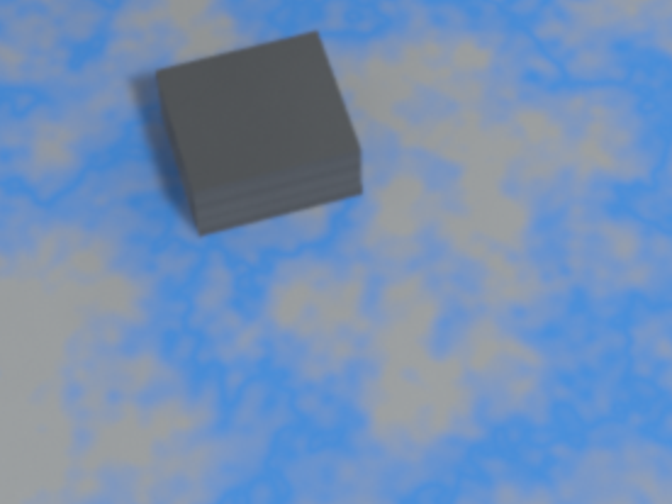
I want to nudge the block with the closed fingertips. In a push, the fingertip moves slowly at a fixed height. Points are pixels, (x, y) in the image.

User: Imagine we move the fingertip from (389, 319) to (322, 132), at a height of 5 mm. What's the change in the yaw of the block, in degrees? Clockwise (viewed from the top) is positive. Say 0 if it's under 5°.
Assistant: -27

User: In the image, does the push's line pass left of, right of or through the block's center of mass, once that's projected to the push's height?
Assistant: Right of it

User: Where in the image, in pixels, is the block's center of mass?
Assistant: (258, 132)

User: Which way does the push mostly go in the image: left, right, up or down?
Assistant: up
